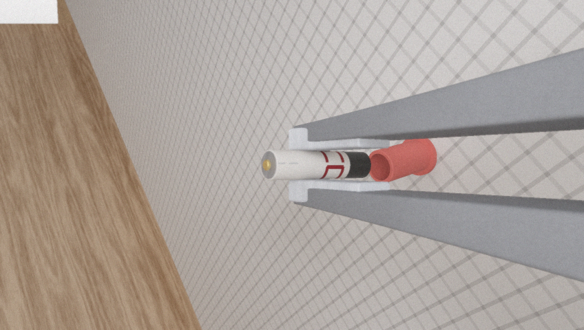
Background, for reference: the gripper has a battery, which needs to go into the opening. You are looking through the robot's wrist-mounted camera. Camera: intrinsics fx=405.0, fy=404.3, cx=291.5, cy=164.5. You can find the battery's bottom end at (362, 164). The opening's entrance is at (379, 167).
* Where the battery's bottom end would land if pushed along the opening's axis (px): (377, 160)
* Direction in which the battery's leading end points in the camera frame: [0.82, 0.00, 0.57]
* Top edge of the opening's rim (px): (375, 154)
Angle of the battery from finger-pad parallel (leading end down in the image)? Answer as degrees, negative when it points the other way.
0
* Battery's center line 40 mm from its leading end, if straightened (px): (281, 188)
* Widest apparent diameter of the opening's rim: 27 px
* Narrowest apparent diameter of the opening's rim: 20 px
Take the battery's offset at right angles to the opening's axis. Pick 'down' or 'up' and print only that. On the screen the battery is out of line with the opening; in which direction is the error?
up
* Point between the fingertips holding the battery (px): (303, 165)
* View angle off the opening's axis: 43°
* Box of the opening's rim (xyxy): [369, 153, 390, 180]
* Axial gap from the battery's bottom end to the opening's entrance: 9.2 mm
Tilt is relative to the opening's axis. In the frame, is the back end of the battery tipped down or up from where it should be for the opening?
up
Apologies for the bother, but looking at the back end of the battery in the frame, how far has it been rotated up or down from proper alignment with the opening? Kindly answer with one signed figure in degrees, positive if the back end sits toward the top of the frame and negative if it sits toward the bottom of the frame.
+11°
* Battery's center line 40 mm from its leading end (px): (278, 164)
